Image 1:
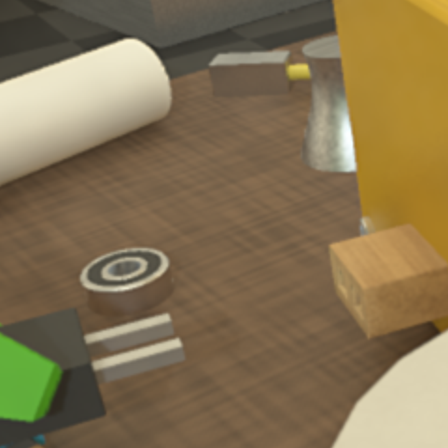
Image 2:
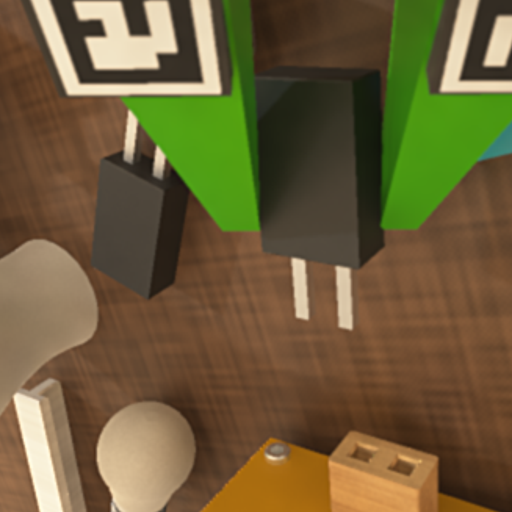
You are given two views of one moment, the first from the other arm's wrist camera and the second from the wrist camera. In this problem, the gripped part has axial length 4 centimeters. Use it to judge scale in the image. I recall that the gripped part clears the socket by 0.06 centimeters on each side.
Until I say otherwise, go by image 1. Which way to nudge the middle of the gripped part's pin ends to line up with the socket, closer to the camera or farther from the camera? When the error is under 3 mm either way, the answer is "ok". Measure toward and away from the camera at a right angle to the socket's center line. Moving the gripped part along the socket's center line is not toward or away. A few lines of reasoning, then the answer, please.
Image 1: leading end at (176, 336), socket at (348, 290)
Image 2: leading end at (327, 320), socket at (383, 458)
Let g be the gap along the axis, d the offset away from image 1's camera, and s the offset downward in image 1
s ≈ -0.3 mm
In image 1 it looks 26.0 mm out along the axis: 0.98 g + 0.22 d = 26.0
In image 2 it looks -8.5 mm across the axis (right is positive): 1.0 d - 0.08 s = -8.5
Solving: g = 28.4 mm, d = -8.5 mm
=> farther
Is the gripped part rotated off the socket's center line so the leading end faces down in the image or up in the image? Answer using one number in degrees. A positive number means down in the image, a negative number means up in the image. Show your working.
Leading end at (176, 336)
10 mm back along its center line: (107, 355)
If it were straight, that would be at (107, 355)
The difference has a component of 0.1 px up in the image
At about 6.94 px/mm, that's 0.1 / 6.94 = 0.0 mm
Its back end leans asin(0.0 / 10) = 0° that way
=> 0
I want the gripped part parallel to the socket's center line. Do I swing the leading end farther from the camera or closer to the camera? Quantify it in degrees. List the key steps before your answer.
If it were straight, the gripped part would be seen about 86° from end-on
It's seen about 86° from end-on
Its back end leans 86 - 86 = 0°
=> 0 deg
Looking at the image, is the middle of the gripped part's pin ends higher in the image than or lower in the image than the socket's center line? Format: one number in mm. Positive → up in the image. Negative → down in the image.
+0.3
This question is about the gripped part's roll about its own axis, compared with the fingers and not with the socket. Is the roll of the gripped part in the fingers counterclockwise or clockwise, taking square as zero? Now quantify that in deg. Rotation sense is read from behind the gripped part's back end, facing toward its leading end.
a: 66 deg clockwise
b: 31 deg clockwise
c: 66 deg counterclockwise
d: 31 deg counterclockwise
b
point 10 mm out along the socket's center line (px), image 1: (289, 307)
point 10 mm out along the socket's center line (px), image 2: (381, 411)
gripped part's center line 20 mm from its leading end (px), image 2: (320, 205)
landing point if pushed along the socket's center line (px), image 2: (334, 461)
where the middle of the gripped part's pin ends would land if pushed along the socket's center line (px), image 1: (359, 285)
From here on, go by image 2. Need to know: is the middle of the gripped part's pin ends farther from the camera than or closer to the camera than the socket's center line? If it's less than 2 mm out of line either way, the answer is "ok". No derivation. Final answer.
ok
